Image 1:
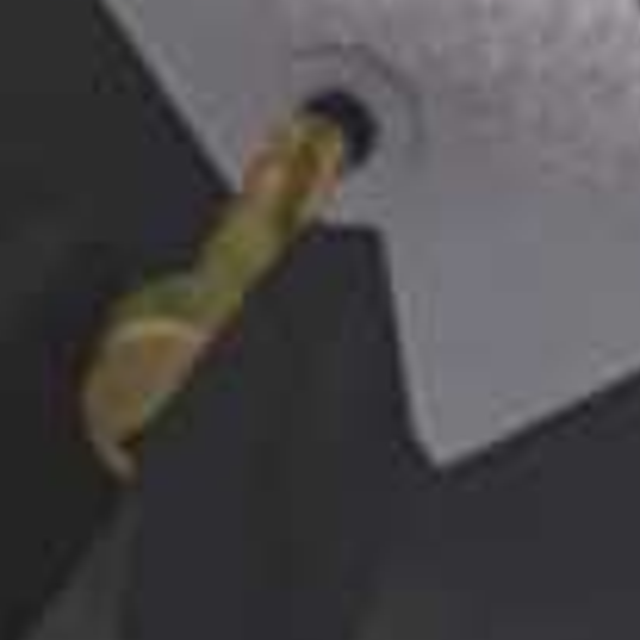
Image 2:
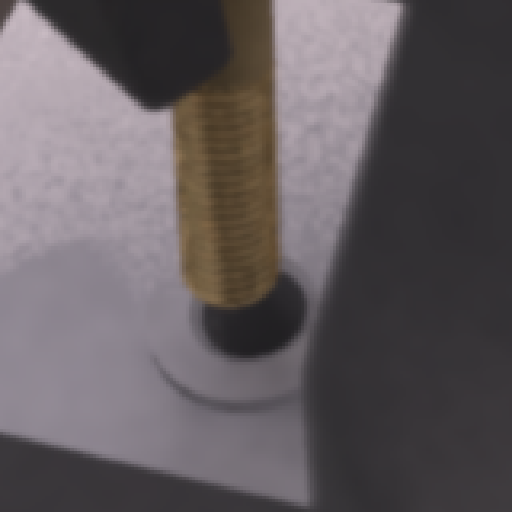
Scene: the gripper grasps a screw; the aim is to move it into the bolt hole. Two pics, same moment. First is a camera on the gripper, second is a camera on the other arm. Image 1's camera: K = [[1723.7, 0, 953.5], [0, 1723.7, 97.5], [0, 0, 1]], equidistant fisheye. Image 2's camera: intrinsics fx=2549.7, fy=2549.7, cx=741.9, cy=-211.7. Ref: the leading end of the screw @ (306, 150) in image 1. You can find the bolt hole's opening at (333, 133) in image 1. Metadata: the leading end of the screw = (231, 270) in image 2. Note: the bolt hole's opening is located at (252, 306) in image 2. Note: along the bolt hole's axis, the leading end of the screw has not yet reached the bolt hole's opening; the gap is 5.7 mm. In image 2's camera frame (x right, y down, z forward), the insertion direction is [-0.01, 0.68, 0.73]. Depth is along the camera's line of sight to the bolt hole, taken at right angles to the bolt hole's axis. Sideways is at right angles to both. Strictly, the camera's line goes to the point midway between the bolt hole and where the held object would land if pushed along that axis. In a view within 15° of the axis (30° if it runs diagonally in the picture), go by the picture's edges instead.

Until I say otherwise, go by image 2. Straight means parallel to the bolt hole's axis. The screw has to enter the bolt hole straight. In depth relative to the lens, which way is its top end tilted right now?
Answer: Away from the lens
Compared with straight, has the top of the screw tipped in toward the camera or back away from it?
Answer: It has tipped 4 degrees back away from the camera.
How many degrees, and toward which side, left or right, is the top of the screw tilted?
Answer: 7 degrees, right
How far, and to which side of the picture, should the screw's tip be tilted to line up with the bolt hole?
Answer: 7° to the right
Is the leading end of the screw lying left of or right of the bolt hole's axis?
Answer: Left
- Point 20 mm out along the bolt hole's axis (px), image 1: (262, 218)
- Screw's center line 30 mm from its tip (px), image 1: (236, 290)
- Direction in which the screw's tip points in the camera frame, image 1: [-0.15, -0.35, 0.93]
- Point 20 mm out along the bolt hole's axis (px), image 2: (217, 167)
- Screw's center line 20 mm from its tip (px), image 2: (223, 102)
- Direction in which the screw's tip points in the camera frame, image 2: [-0.10, 0.75, 0.65]
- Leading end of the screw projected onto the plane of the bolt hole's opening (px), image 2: (241, 307)
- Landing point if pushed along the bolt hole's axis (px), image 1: (325, 128)
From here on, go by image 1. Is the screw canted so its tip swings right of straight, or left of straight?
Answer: Left
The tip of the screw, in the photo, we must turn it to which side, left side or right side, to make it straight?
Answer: right
